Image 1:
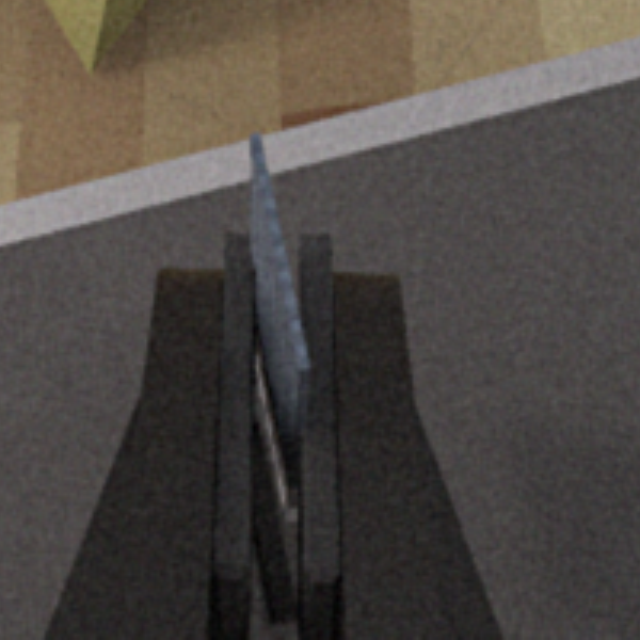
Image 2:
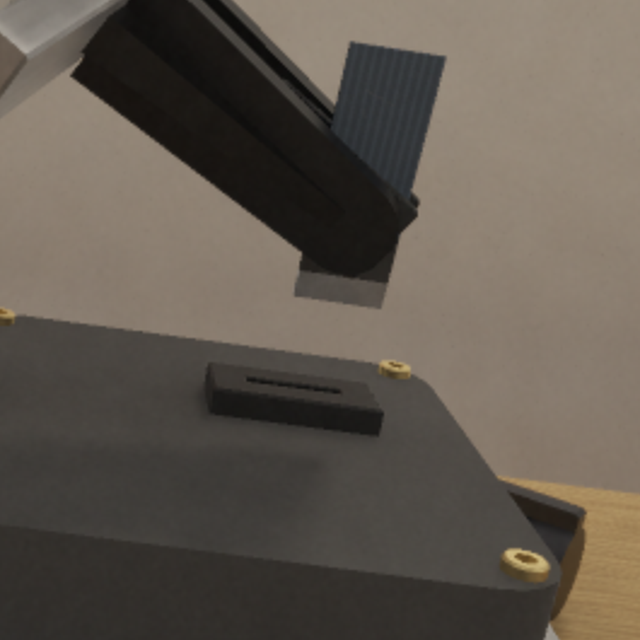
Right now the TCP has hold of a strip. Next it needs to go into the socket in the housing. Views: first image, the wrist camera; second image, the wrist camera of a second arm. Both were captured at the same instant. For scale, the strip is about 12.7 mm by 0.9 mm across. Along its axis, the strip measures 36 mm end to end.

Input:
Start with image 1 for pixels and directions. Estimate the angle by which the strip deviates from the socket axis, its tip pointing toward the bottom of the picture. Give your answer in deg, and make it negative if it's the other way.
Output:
2.4

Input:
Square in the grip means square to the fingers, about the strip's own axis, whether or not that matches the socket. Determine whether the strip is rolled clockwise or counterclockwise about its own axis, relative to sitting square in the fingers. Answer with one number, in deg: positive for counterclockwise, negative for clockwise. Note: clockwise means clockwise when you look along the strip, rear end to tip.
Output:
12.2

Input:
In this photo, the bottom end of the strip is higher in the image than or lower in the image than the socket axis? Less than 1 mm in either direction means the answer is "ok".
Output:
higher

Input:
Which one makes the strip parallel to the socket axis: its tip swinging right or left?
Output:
right
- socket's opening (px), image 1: [263, 520]
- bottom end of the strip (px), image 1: [273, 423]
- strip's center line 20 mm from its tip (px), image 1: [276, 338]
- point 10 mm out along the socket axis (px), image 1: [240, 496]
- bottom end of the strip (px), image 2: [336, 301]
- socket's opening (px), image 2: [293, 385]
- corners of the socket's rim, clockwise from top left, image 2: [246, 376], [338, 389], [341, 393], [248, 381]
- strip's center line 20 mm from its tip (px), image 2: [369, 168]
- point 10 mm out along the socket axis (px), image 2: [306, 320]
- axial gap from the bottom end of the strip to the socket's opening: 14.3 mm
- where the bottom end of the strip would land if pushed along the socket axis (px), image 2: [318, 396]
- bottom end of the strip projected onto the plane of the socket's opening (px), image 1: [304, 463]

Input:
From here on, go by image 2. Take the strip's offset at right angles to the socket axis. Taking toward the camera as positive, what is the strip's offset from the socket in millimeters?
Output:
3.2 mm

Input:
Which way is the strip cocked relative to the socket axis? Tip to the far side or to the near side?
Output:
far side
